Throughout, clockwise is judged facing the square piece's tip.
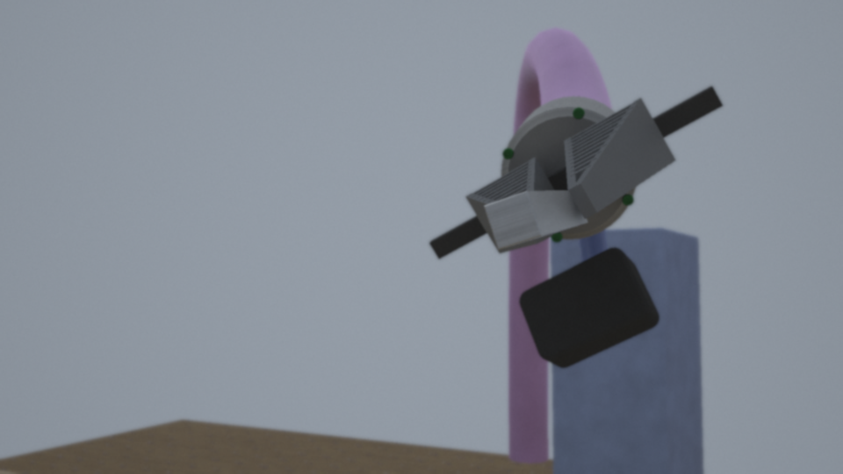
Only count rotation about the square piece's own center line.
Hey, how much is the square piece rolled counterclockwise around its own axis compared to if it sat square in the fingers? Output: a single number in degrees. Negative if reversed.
-10
